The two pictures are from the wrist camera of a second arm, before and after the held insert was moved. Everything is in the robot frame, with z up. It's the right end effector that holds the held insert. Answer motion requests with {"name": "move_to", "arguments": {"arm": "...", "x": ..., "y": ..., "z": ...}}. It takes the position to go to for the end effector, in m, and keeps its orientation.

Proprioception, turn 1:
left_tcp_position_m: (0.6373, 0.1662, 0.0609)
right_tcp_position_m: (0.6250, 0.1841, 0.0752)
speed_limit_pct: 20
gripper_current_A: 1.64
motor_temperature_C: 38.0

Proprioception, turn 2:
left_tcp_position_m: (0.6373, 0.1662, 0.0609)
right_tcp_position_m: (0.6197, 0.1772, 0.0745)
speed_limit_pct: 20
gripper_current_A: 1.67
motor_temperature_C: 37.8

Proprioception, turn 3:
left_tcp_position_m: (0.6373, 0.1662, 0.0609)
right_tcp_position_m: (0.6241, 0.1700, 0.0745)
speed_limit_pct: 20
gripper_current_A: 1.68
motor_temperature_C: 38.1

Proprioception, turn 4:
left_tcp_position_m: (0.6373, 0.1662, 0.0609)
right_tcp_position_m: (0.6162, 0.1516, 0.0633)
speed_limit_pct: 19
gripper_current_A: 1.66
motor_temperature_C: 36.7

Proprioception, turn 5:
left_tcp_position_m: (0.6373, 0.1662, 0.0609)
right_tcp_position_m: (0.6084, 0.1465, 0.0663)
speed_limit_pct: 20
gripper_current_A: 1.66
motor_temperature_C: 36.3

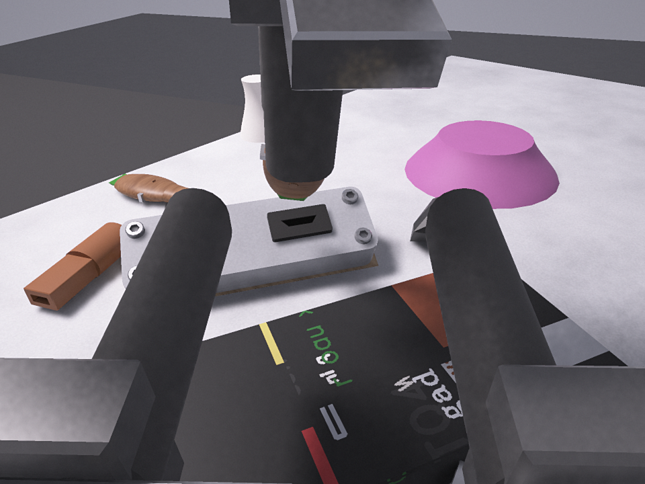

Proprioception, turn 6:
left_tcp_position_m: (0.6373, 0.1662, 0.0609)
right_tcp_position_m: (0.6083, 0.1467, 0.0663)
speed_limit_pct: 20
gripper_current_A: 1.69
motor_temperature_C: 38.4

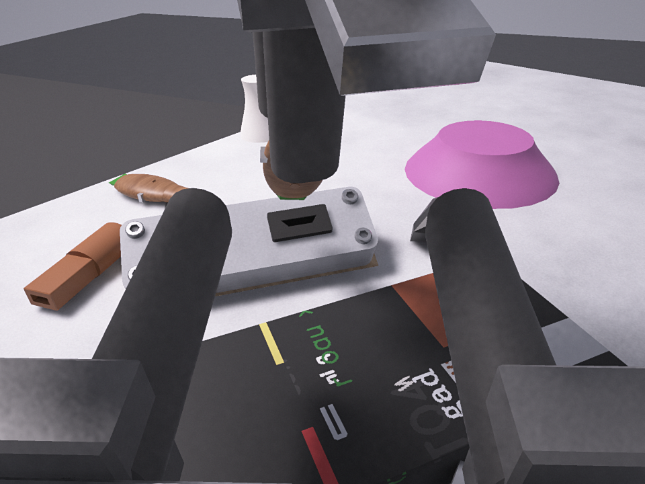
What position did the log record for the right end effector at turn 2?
(0.6197, 0.1772, 0.0745)
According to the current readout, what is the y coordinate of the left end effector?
0.1662
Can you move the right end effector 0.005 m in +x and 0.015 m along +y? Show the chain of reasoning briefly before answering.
Now at (0.6083, 0.1467, 0.0663)
Move by (0.0050, 0.0150, 0.0000)
x: 0.6083 + 0.0050 = 0.6133
y: 0.1467 + 0.0150 = 0.1617
z: 0.0663 + 0.0000 = 0.0663
=> {"name": "move_to", "arguments": {"arm": "right", "x": 0.6133, "y": 0.1617, "z": 0.0663}}
